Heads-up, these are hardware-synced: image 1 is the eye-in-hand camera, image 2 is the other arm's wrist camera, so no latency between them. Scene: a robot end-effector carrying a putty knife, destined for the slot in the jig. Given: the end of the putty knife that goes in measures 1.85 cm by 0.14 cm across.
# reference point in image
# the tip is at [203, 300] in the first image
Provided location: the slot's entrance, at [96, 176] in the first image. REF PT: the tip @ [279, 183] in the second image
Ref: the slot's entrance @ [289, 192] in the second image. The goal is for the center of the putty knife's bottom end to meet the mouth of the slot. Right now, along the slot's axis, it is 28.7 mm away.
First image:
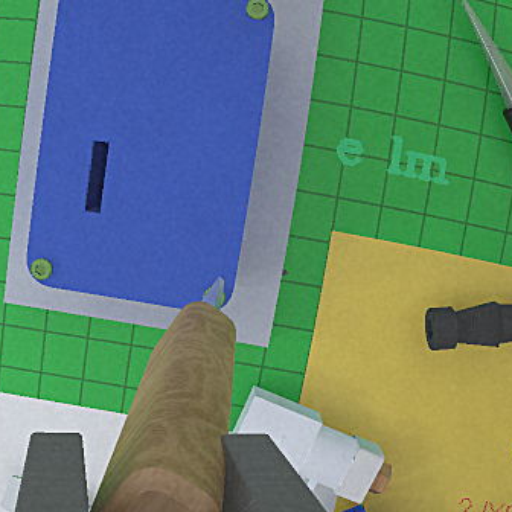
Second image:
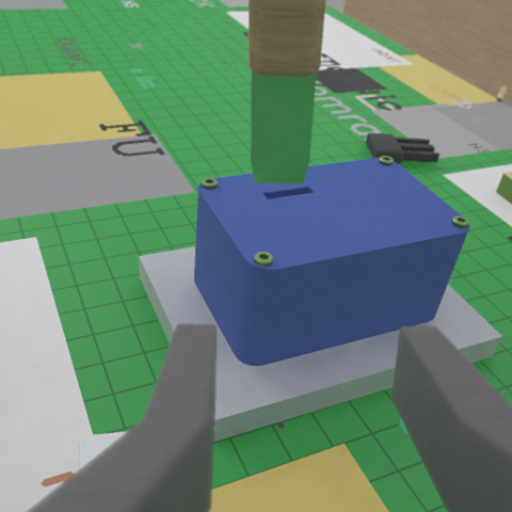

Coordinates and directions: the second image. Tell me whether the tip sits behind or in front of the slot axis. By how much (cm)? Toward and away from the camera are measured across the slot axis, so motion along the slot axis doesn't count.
in front, 4.58 cm

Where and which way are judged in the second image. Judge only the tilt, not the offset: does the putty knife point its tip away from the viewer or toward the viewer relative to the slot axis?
away

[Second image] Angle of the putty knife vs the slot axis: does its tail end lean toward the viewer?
yes

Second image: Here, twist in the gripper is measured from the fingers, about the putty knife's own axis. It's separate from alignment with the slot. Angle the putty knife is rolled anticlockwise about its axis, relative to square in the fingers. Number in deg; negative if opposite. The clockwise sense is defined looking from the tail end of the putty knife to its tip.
-30

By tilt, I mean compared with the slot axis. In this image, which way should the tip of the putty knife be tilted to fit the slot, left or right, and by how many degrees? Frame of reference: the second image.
Left, 5 degrees

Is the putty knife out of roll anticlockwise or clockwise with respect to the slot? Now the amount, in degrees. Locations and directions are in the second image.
clockwise, 25 degrees
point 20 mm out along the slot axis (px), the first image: [85, 178]
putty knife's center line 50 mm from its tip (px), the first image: [188, 364]
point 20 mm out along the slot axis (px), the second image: [296, 148]
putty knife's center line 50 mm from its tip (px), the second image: [286, 21]
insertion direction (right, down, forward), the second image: [-0.10, 0.78, 0.62]
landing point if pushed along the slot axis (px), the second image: [269, 254]
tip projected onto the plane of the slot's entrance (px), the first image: [205, 283]

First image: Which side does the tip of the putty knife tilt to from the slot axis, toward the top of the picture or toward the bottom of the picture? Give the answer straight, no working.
up

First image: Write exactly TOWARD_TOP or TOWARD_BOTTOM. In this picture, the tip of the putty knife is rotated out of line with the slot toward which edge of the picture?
TOWARD_TOP
